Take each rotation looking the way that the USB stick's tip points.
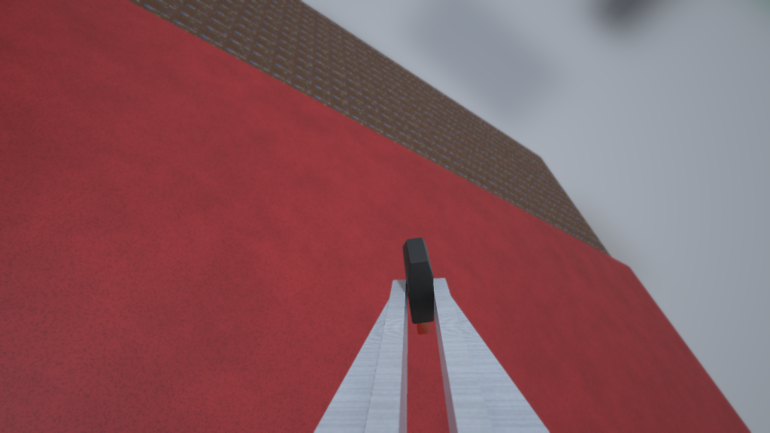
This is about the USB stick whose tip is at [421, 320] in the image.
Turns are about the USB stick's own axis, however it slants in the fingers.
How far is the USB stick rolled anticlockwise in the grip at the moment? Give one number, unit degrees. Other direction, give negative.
6
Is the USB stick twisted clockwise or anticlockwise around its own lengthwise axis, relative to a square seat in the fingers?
Anticlockwise
